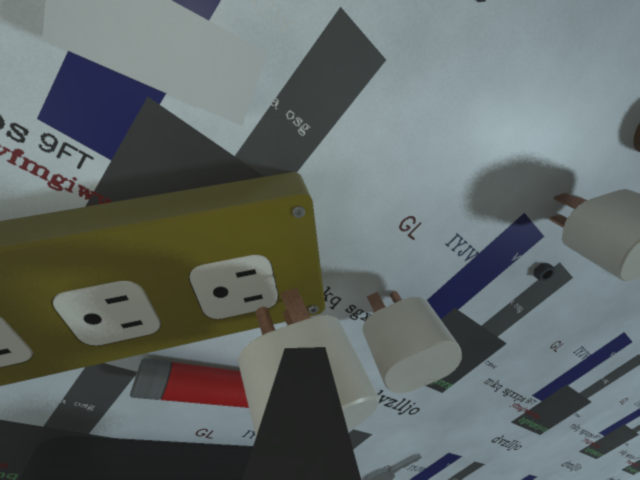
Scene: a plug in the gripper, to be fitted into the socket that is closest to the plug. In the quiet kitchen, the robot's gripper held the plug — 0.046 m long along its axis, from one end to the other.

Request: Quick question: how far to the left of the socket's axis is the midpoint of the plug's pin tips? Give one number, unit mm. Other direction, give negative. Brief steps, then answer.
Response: Leading end at (276, 304), socket at (236, 289)
Gap along the axis ≈ 7.0 mm
Pushed straight in, it lands at (274, 292)
Its miss has a component of 38.4 px to the right
Scale that way ≈ 2.63 px/mm
Offset = 38.4 / 2.63 = 14.6 mm
Final answer: -14.6

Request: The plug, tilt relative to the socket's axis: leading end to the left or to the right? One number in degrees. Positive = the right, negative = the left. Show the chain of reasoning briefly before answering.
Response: Leading end at (276, 304)
10 mm back along its center line: (284, 326)
If it were straight, that would be at (279, 324)
The difference has a component of 5.9 px to the right
At about 2.84 px/mm, that's 5.9 / 2.84 = 2.1 mm
Its rear end leans asin(2.1 / 10) = 12° that way, so its leading end points to the left
Final answer: -12

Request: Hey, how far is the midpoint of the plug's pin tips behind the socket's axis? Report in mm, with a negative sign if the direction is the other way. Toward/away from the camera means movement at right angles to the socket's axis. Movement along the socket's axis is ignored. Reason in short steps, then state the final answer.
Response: Leading end at (276, 304), socket at (236, 289)
Gap along the axis ≈ 7.0 mm
Pushed straight in, it lands at (274, 292)
Its miss has a component of 6.8 px away from the viewer
Scale that way ≈ 1.98 px/mm
Offset = 6.8 / 1.98 = 3.4 mm
Final answer: +3.4

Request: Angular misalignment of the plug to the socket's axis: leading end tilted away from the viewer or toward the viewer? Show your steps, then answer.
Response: Leading end at (276, 304)
10 mm back along its center line: (284, 326)
If it were straight, that would be at (279, 324)
The difference has a component of 4.0 px away from the viewer
At about 2.01 px/mm, that's 4.0 / 2.01 = 2.0 mm
Its rear end leans asin(2.0 / 10) = 12° that way, so its leading end points toward the viewer
Final answer: Toward

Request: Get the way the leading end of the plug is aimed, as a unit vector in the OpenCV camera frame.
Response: [-0.39, -0.65, 0.65]

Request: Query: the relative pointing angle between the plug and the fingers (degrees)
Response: 23

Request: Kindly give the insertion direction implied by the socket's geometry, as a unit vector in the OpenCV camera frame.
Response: [-0.21, -0.52, 0.83]

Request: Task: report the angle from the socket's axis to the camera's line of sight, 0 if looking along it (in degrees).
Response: 40
